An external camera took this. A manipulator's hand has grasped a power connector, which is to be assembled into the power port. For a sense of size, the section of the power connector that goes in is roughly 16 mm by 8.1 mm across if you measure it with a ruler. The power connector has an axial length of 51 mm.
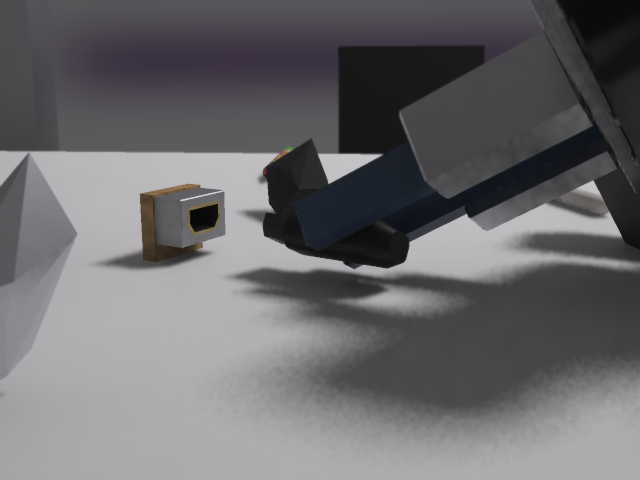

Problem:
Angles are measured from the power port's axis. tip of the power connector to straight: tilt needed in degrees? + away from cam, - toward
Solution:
-3°

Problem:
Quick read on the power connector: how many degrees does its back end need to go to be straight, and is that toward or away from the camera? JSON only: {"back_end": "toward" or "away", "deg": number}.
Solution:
{"back_end": "away", "deg": 3}

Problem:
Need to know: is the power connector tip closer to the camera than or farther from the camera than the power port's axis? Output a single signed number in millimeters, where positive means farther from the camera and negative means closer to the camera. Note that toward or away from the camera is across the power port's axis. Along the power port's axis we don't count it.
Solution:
0.2

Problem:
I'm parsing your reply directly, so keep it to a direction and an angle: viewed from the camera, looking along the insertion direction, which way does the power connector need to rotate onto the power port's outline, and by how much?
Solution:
counterclockwise 26°

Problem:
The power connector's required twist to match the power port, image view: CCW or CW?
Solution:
CCW

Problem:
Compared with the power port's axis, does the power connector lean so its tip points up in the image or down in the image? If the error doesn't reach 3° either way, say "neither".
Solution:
neither
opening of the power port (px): [204, 218]
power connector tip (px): [275, 229]
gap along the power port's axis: 32.7 mm
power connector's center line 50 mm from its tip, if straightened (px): [399, 245]
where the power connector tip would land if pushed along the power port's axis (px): [204, 220]
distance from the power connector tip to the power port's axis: 0.8 mm
